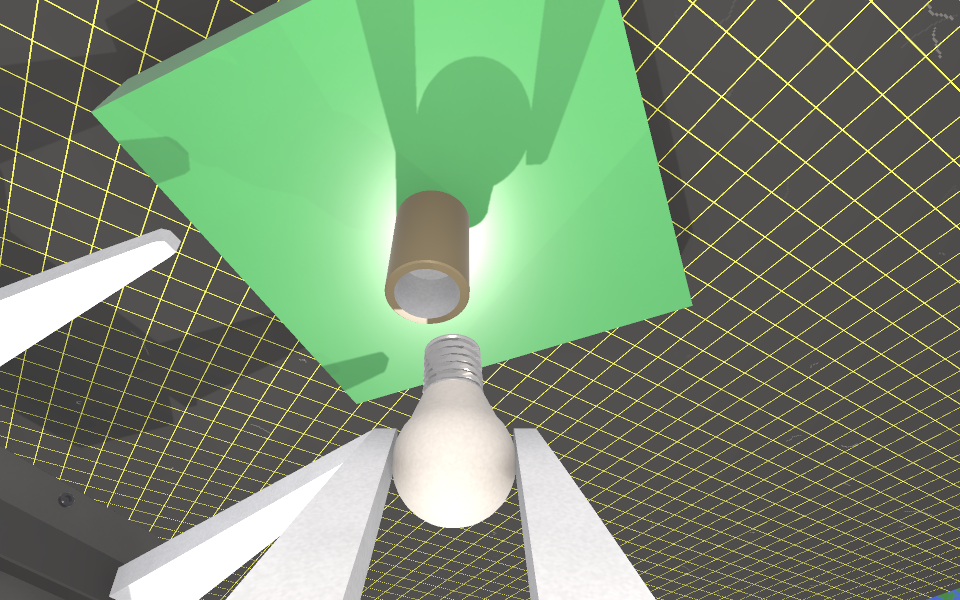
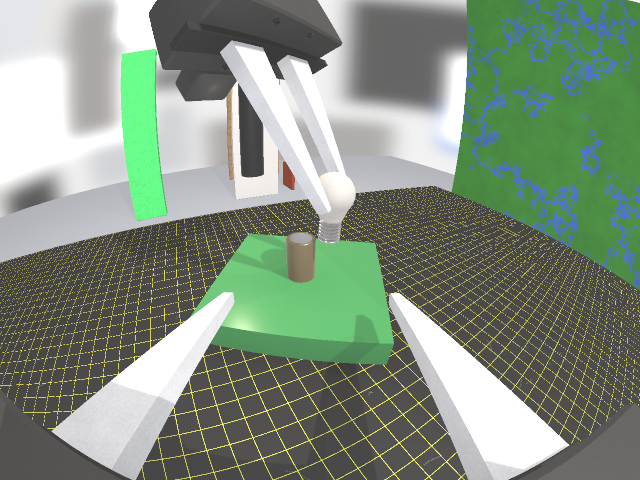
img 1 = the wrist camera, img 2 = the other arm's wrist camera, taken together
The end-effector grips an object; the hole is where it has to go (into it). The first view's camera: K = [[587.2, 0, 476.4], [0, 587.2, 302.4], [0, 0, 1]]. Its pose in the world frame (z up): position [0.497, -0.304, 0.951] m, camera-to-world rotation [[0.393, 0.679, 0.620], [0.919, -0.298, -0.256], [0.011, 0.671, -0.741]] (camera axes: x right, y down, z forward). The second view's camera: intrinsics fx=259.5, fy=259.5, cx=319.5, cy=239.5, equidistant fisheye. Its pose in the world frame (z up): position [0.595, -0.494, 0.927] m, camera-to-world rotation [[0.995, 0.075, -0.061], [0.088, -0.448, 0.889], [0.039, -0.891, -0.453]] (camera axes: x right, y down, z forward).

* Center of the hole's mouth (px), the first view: (427, 294)
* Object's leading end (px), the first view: (452, 351)
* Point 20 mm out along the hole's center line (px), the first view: (422, 361)
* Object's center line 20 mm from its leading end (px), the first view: (453, 421)
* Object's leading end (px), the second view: (328, 239)
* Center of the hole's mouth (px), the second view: (300, 237)
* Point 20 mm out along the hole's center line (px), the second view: (301, 208)
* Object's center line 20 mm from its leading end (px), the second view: (332, 209)
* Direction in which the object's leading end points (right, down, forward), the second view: [-0.09, 0.89, 0.44]
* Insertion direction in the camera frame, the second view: [-0.04, 0.89, 0.45]
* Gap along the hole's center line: 1.5 mm
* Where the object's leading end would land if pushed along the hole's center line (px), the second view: (328, 241)
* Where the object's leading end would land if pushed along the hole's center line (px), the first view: (452, 347)
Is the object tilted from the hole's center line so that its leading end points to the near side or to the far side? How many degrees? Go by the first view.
2° to the near side
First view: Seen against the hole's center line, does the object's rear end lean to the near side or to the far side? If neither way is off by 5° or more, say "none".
none
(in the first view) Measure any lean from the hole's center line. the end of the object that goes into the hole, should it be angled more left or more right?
right
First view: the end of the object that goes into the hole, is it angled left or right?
left
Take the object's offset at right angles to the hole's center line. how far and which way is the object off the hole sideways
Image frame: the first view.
6.5 mm right
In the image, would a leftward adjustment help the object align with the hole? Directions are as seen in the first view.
Yes
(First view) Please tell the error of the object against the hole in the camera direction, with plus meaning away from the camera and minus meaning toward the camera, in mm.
+16.6 mm
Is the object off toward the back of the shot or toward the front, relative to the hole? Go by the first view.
Toward the back
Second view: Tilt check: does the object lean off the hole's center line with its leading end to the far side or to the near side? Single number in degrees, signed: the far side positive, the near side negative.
-1
